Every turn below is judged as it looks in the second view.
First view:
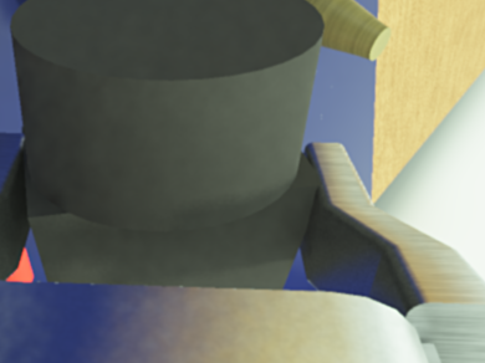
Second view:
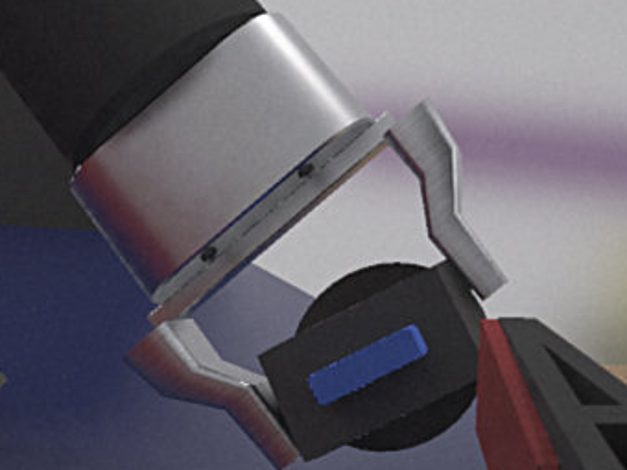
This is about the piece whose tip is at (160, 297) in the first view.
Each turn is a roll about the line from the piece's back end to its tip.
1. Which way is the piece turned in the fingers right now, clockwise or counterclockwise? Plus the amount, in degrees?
clockwise, 13°
